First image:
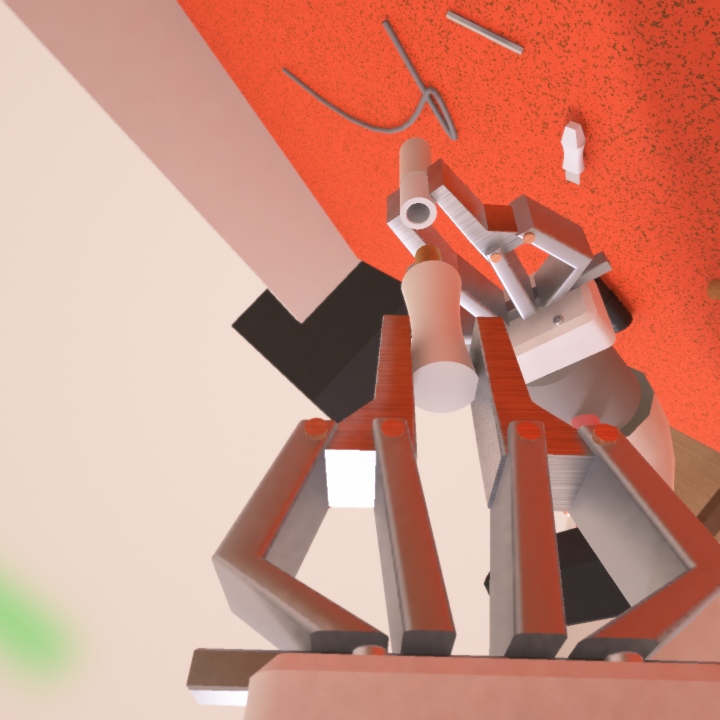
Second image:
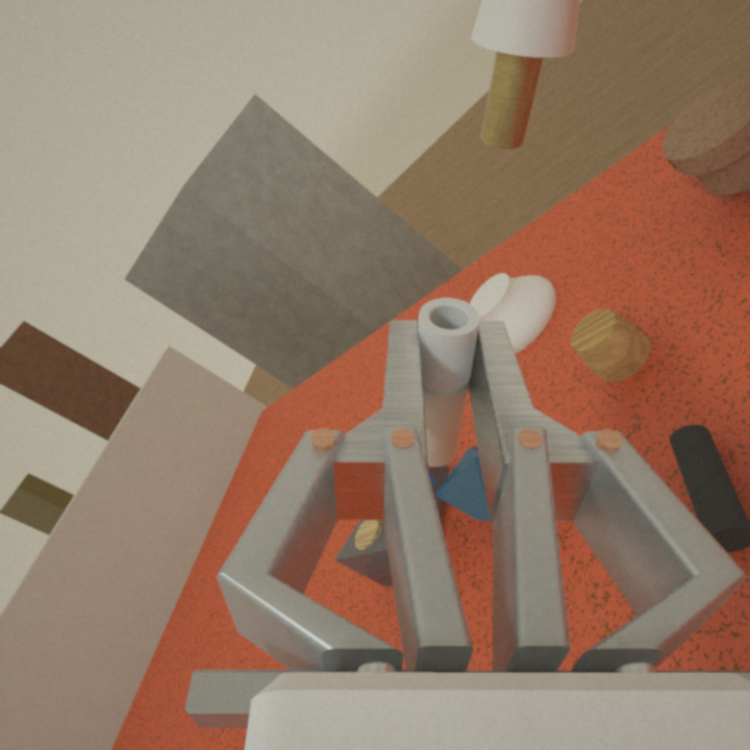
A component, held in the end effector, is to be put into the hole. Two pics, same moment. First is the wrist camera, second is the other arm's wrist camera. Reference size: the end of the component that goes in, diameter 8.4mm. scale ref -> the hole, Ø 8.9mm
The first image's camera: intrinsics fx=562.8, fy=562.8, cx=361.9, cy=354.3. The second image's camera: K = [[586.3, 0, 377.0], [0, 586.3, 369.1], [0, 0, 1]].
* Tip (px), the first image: [427, 255]
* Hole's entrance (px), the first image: [418, 213]
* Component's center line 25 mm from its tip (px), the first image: [433, 301]
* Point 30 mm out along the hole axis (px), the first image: [420, 261]
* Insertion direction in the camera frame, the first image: [0.04, -0.73, 0.69]
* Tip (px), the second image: [501, 141]
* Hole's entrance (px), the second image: [449, 316]
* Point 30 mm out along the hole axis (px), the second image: [463, 197]
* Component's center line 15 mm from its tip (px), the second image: [519, 56]
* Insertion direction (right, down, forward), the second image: [-0.01, 0.72, 0.70]
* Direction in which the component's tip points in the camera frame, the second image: [-0.07, 0.75, 0.66]
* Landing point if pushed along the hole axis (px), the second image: [476, 300]
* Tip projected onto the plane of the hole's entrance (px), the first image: [424, 192]

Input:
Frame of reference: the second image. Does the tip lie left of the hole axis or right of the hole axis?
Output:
Right

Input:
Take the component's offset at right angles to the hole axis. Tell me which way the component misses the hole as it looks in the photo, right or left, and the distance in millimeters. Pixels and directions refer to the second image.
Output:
Right, 5.9 millimeters

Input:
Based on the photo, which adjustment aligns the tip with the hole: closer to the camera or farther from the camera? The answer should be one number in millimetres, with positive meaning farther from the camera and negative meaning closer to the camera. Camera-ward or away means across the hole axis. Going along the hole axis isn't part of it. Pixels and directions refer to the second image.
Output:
-7.3

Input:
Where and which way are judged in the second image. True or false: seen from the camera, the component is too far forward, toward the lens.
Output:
False

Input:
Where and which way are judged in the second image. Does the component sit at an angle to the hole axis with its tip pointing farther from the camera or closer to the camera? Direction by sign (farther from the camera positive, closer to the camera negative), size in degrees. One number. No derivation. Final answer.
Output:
-3

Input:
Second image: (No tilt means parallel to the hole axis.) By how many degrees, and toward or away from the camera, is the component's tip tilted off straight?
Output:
3 degrees, toward the camera.

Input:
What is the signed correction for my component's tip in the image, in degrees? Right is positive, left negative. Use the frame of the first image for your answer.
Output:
2°
